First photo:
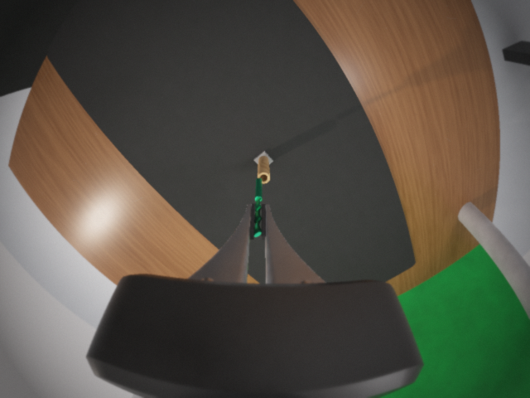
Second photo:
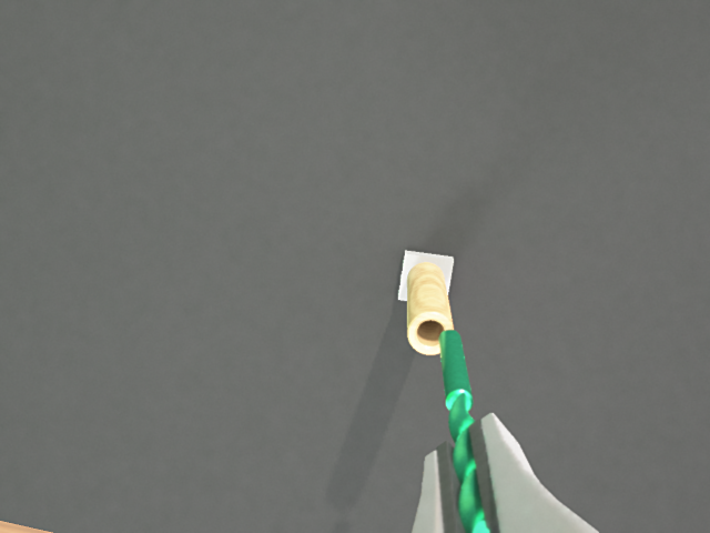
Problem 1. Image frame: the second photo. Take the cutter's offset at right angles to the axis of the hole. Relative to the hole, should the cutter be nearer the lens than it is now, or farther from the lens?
Farther

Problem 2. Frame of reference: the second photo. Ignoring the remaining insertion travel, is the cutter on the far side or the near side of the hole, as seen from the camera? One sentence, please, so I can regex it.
It is on the near side.

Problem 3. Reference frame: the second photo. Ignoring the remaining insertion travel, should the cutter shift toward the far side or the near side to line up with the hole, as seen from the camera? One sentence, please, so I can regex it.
It should shift toward the far side.

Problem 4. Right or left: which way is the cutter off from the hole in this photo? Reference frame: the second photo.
It's off to the right.

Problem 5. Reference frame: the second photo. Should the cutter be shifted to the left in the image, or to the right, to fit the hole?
It should be shifted to the left.

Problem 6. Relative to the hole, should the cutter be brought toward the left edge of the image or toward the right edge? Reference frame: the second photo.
It should be brought toward the left edge.
